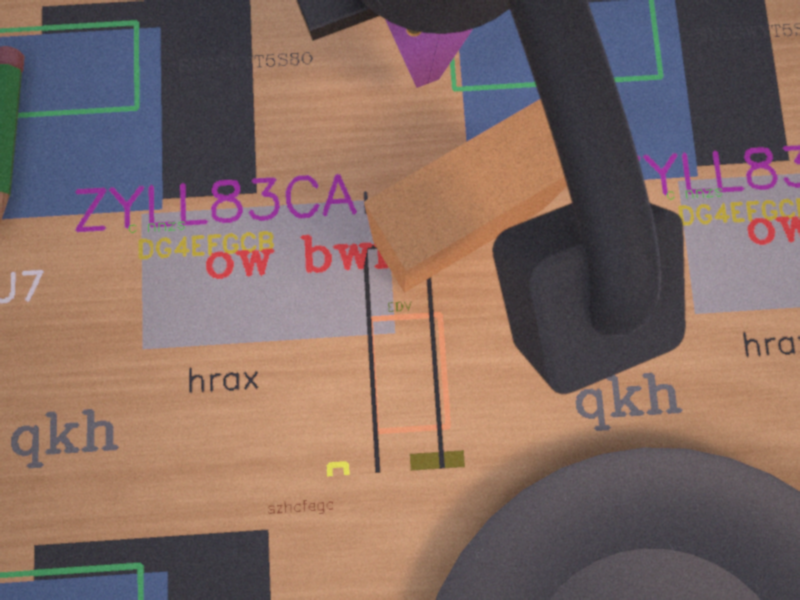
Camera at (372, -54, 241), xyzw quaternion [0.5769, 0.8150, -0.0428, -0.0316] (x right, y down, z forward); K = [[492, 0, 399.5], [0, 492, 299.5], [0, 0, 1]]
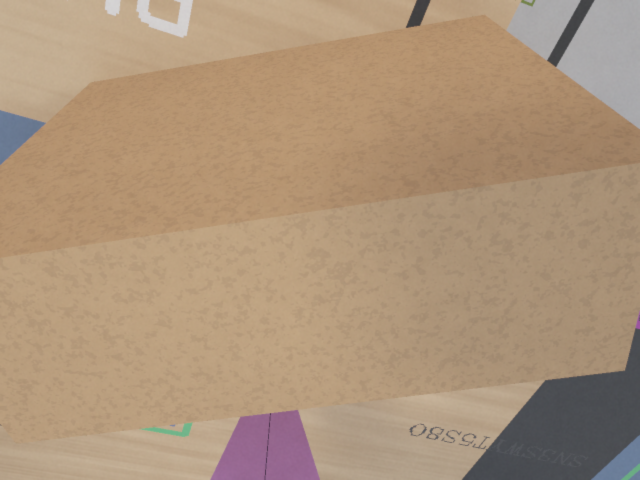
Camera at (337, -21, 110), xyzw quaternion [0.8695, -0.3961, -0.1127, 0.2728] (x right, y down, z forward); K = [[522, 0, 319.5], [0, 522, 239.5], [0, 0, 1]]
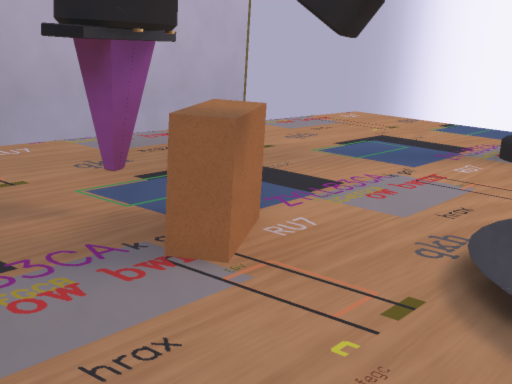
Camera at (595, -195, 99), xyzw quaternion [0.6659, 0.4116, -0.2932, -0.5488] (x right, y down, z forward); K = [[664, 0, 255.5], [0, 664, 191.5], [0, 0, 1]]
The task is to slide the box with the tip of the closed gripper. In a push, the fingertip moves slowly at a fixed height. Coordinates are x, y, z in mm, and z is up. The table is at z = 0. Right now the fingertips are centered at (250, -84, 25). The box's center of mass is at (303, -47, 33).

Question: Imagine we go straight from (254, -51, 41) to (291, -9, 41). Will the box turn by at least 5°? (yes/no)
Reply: yes

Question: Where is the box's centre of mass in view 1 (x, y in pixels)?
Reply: (467, 206)
